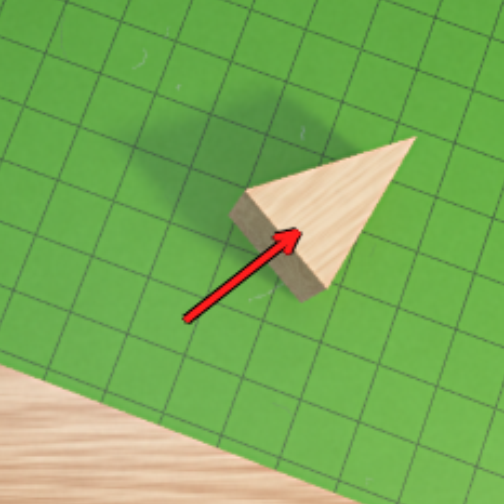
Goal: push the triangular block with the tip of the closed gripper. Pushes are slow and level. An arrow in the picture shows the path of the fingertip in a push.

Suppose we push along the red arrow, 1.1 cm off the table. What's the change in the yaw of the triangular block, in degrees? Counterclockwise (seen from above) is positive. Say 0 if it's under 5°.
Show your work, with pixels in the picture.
The push goes from [187, 318] to [295, 233].
In the picture, it goes mostly right.
The center of mass is at [316, 216].
The push's line passes through the center of mass.
Pushing right, through the center of mass, slides it with almost no turn.
Answer: 0
